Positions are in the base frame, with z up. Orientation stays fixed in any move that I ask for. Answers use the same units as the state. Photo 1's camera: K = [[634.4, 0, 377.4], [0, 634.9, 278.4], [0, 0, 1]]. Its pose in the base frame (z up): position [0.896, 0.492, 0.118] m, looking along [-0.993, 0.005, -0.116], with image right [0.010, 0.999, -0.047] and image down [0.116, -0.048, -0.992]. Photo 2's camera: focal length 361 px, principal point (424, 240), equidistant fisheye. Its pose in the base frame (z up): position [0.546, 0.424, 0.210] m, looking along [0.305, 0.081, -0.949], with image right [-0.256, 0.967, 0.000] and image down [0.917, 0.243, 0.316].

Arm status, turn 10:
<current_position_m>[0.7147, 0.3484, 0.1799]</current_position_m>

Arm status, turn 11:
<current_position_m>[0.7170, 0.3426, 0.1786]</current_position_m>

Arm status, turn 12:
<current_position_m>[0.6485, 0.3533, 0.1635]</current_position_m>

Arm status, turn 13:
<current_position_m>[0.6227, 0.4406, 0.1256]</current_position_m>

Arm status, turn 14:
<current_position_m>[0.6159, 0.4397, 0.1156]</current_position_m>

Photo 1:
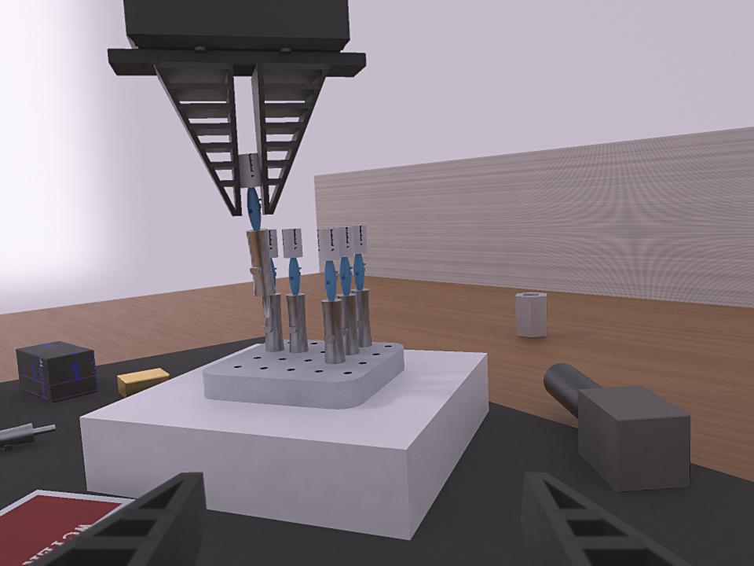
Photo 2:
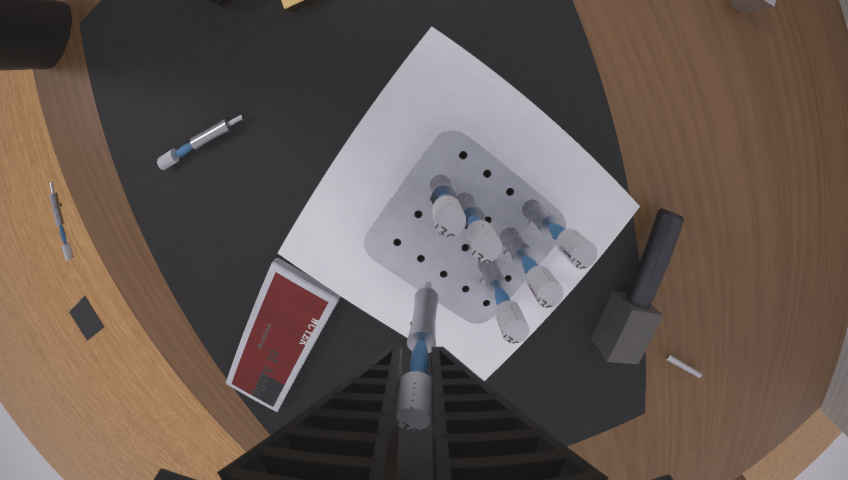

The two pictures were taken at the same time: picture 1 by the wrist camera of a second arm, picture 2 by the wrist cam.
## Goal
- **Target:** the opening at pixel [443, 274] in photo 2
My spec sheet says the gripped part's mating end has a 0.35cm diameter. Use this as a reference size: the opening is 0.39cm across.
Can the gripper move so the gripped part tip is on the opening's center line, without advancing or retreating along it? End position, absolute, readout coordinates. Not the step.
[0.6193, 0.4490, 0.1156]
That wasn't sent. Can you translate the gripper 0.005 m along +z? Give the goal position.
[0.6159, 0.4397, 0.1206]
